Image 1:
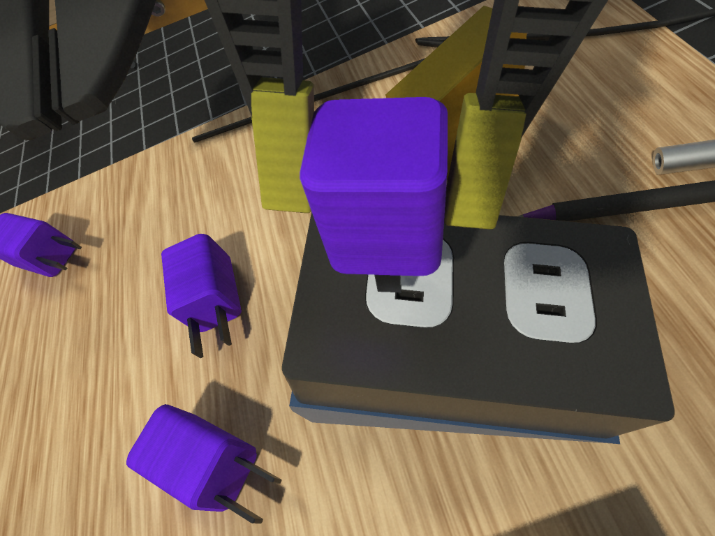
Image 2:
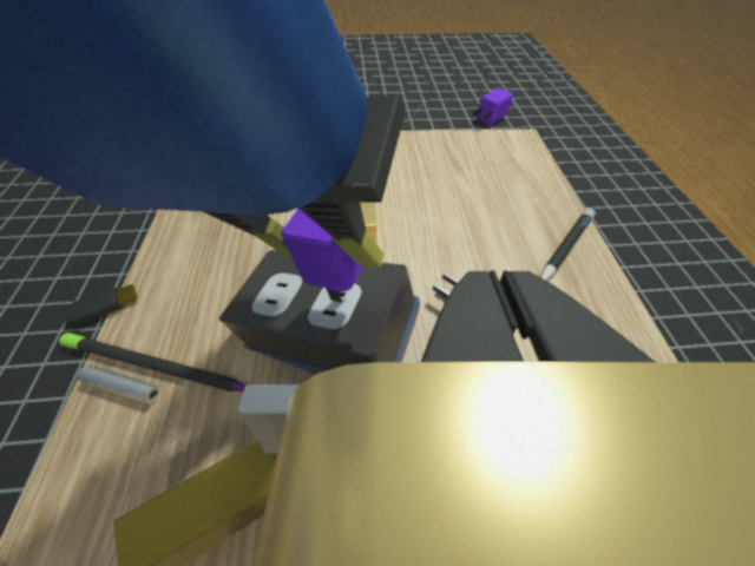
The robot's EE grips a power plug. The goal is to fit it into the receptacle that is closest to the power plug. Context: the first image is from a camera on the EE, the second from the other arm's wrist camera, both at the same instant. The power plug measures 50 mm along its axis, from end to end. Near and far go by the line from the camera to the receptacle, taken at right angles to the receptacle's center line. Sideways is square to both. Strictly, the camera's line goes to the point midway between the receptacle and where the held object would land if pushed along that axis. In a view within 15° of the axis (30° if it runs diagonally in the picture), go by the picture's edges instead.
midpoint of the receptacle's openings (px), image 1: [410, 275]
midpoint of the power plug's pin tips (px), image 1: [391, 269]
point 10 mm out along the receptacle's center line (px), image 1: [414, 259]
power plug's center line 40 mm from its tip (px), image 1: [378, 172]
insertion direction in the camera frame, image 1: [-0.01, 0.48, 0.88]
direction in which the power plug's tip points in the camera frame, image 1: [0.13, 0.50, 0.86]
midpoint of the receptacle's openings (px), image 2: [334, 303]
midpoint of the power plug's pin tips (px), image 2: [341, 291]
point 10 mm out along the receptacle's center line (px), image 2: [328, 292]
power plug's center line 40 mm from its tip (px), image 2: [322, 236]
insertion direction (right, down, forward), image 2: [0.23, 0.63, 0.74]
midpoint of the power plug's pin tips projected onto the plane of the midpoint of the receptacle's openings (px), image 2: [346, 300]
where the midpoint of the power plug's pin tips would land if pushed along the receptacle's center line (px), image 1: [389, 282]

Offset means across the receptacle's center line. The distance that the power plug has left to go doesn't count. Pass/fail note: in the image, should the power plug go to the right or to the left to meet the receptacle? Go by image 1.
To the right

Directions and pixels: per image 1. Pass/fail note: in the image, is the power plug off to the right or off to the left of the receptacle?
Off to the left

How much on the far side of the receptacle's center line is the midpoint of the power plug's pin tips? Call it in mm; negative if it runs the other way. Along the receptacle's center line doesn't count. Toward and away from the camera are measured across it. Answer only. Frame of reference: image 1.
-3.6

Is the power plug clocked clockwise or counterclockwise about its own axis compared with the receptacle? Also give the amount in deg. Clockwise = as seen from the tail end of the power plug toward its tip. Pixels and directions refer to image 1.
counterclockwise, 0.5 degrees
